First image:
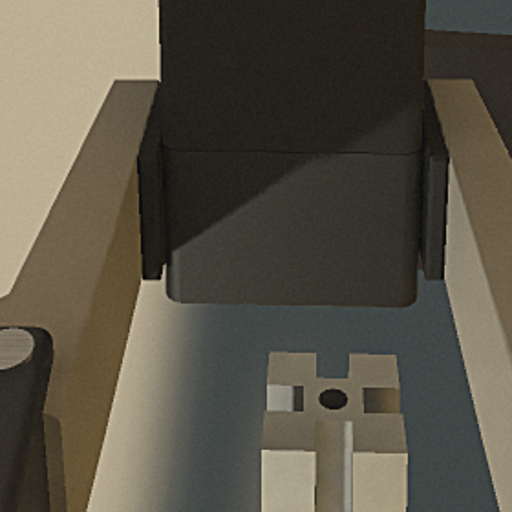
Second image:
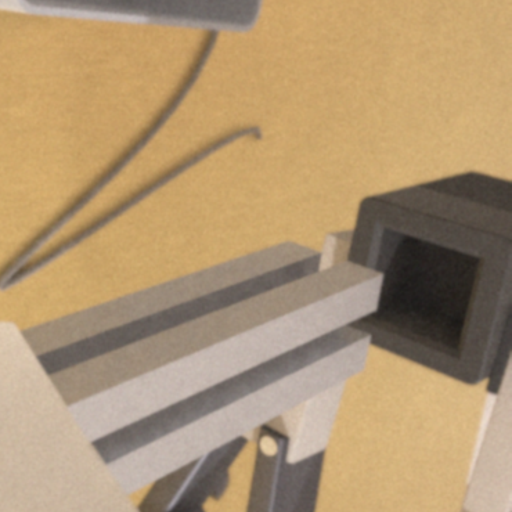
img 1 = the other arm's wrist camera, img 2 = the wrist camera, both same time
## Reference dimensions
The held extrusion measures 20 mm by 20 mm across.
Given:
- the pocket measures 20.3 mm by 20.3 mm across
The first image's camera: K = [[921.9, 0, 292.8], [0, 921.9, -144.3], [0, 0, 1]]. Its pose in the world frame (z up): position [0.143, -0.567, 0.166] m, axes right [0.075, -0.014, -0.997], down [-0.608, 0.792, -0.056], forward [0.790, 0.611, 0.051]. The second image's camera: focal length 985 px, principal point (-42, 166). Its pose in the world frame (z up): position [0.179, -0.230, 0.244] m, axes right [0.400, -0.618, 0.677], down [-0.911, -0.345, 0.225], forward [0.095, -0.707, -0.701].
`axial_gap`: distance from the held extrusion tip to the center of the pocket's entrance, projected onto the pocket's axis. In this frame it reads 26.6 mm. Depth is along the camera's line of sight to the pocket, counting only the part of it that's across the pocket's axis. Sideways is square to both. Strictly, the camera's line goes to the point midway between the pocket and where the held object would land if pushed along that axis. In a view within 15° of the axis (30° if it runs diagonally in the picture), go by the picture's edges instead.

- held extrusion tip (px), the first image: (333, 399)
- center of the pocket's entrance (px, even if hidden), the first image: (294, 233)
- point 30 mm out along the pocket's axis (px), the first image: (293, 417)
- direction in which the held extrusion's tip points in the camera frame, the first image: [0.00, -0.99, -0.14]
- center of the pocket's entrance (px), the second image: (417, 288)
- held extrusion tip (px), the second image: (325, 303)
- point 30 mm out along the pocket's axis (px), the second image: (344, 317)
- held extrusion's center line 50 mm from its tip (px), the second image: (165, 372)
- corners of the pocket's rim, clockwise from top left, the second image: (380, 228), (477, 258), (454, 351), (362, 315)
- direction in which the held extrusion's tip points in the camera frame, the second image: [0.77, -0.14, 0.63]
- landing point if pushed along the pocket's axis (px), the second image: (390, 279)
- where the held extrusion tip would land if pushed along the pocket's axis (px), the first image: (335, 234)
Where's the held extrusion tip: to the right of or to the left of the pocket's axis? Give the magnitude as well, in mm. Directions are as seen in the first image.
right, 5.8 mm
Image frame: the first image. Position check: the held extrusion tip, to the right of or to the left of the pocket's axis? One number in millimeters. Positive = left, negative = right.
-5.8
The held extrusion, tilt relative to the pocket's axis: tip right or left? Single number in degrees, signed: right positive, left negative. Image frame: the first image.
0
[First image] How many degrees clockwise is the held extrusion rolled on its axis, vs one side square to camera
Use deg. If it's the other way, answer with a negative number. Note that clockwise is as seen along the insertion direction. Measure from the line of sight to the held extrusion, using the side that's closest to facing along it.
1
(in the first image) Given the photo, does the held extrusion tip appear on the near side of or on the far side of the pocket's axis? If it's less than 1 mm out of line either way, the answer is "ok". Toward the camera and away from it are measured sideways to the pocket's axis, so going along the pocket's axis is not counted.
ok
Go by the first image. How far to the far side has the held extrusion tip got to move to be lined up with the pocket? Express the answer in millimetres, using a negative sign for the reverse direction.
0.2
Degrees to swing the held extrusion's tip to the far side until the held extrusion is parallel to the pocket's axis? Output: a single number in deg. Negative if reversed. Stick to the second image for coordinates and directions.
1
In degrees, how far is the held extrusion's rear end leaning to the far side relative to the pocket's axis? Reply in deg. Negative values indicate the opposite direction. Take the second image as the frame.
1
